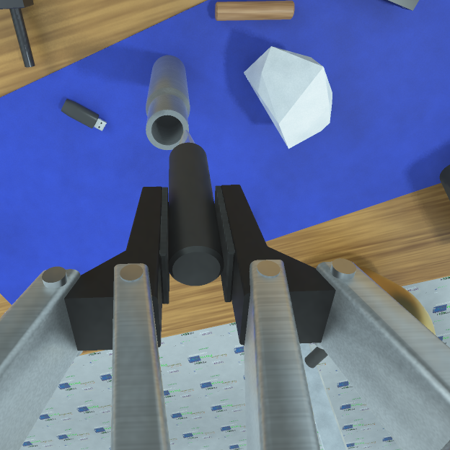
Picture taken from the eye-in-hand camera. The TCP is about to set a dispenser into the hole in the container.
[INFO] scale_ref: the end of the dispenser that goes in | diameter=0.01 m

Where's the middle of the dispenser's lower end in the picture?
(185, 132)
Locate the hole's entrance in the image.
(167, 130)
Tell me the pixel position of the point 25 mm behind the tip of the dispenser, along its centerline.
(188, 162)
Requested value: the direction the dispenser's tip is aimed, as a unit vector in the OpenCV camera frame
[-0.03, -0.57, 0.82]
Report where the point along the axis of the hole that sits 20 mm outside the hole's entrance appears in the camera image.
(166, 149)
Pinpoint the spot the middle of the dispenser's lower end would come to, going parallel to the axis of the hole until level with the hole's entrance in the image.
(184, 115)
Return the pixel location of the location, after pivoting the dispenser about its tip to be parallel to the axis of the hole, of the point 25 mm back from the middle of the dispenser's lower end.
(188, 159)
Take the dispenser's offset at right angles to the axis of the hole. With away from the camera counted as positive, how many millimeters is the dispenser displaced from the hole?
-7 mm
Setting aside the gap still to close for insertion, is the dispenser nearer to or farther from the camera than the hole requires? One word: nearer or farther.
nearer
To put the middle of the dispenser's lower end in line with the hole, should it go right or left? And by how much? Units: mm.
8 mm left
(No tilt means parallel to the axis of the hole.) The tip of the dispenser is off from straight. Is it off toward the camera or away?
toward
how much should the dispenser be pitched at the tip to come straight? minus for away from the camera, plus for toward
-3°
